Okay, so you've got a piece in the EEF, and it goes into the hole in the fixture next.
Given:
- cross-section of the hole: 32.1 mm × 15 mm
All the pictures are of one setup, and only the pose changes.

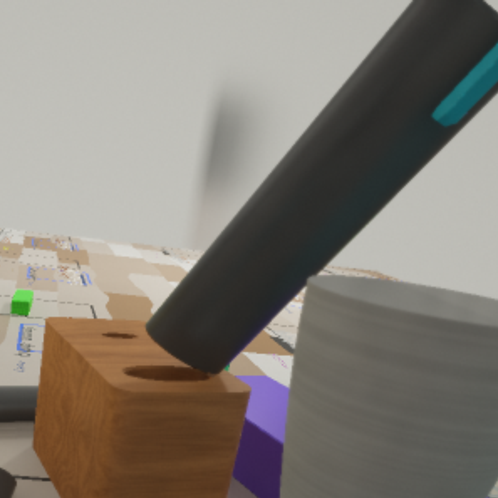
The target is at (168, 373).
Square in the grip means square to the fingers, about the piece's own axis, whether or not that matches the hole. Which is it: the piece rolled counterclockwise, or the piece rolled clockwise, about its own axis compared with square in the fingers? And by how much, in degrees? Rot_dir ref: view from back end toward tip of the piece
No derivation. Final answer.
clockwise, 24.7°
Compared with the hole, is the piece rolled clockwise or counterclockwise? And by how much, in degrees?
clockwise, 19.7°
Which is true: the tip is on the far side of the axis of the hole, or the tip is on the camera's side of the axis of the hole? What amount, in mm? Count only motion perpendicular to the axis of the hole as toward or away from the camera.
far side, 6.6 mm
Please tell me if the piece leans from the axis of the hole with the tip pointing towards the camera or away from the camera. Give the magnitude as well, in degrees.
away, 17.1°
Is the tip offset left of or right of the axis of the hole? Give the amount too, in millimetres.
right, 2.9 mm
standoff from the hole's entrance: 6.7 mm

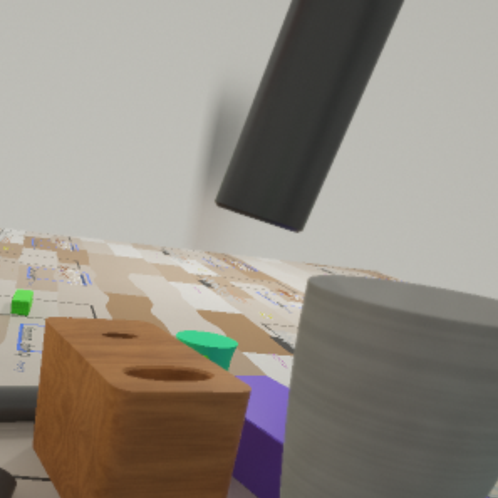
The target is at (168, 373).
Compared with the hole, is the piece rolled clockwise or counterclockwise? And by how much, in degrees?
clockwise, 2.8°
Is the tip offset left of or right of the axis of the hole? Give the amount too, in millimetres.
right, 18.6 mm
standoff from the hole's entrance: 52.9 mm

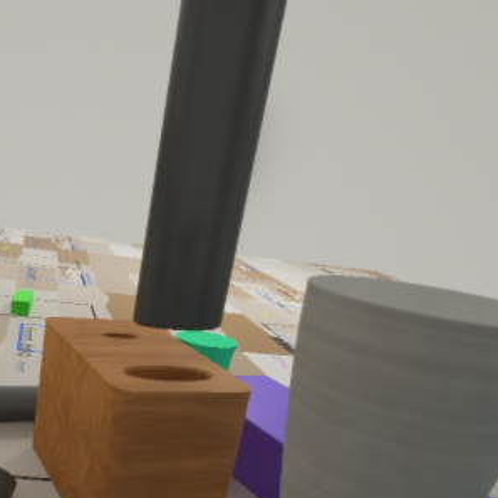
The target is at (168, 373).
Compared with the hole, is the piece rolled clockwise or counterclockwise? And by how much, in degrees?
0.0°
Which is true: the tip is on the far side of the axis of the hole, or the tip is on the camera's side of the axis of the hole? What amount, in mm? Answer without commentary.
0.0 mm
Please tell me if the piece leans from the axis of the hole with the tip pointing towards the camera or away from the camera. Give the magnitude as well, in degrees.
0.0°
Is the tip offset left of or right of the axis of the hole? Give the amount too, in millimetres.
0.0 mm
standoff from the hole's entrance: 16.6 mm

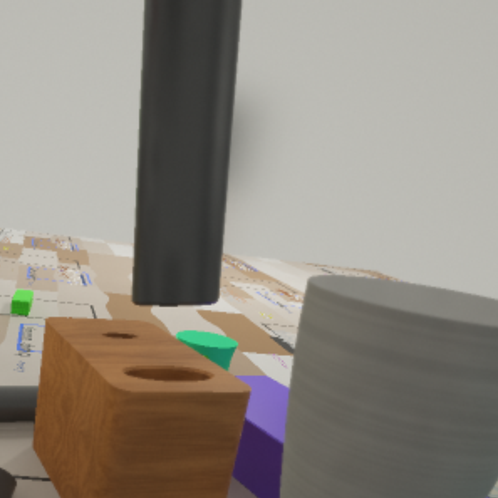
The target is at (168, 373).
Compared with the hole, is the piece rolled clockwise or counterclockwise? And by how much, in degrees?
counterclockwise, 3.3°
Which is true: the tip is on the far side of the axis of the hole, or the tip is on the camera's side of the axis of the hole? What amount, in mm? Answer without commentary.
far side, 2.2 mm
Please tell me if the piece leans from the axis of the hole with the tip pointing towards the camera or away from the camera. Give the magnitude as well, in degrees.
towards, 4.6°
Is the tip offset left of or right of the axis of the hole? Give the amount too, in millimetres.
left, 1.6 mm
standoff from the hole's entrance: 23.1 mm

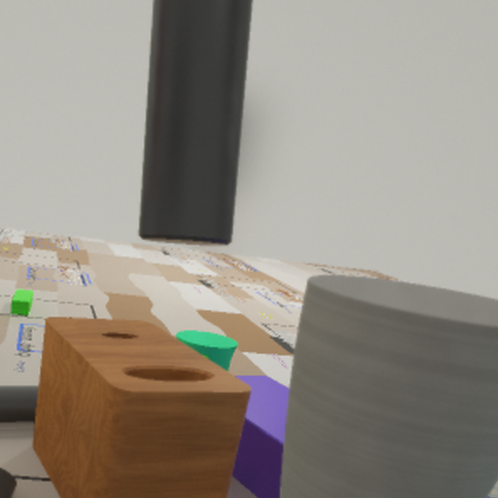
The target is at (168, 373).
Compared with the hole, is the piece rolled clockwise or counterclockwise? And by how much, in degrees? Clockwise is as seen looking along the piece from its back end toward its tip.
clockwise, 0.5°
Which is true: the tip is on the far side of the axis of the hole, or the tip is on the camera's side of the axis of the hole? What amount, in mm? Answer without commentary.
camera's side, 1.2 mm
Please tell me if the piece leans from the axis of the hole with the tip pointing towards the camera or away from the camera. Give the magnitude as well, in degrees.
towards, 10.2°
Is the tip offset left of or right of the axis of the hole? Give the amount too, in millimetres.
left, 1.9 mm
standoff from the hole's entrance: 43.4 mm

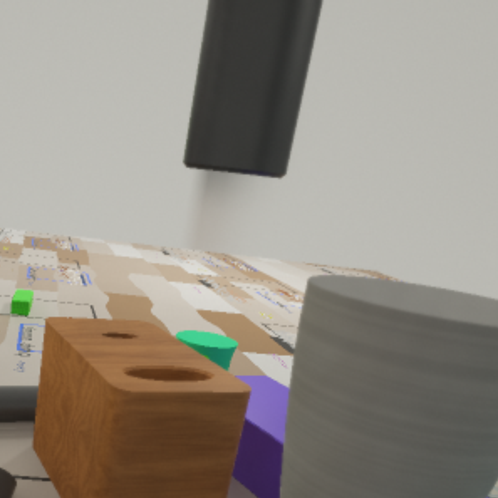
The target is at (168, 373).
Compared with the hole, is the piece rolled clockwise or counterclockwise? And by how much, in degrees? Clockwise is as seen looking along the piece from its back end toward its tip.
0.0°
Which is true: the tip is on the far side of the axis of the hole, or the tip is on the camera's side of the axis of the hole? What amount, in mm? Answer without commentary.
camera's side, 15.6 mm
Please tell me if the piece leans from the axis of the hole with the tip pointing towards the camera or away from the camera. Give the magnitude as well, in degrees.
away, 0.4°
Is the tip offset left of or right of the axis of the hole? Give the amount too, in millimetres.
right, 8.6 mm
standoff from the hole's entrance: 65.1 mm

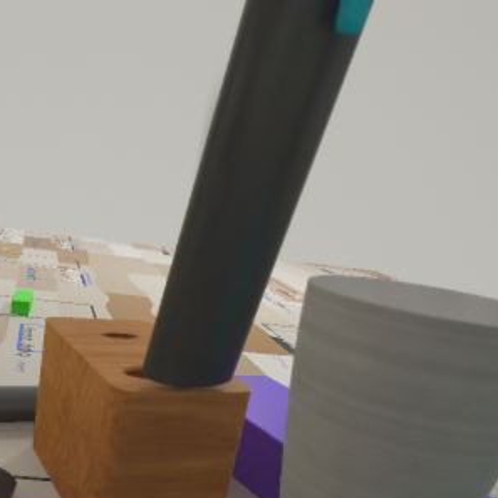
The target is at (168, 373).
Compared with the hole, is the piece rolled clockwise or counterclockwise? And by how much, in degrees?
clockwise, 0.8°
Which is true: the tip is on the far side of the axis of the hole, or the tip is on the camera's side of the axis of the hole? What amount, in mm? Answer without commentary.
camera's side, 10.6 mm
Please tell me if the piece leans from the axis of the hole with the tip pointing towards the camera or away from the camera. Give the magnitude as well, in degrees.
away, 11.5°
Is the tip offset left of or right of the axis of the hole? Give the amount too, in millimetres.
right, 6.0 mm
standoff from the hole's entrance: 2.9 mm

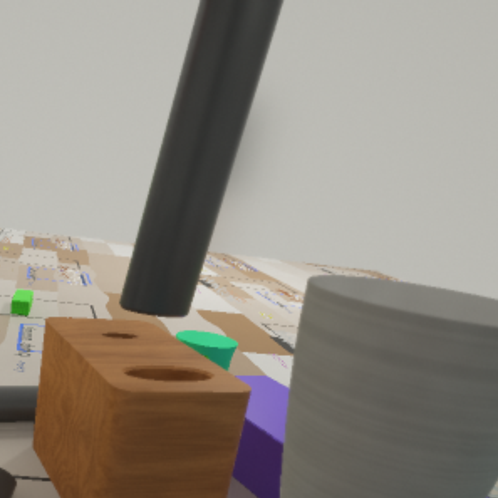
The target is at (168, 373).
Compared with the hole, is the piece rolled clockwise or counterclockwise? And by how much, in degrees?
counterclockwise, 23.2°
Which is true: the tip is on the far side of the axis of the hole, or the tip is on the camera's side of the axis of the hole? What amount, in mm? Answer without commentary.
far side, 2.6 mm
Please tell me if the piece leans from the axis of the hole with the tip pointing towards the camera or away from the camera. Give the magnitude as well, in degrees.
towards, 3.3°
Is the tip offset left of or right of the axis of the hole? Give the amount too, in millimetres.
left, 8.3 mm
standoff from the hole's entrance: 19.4 mm
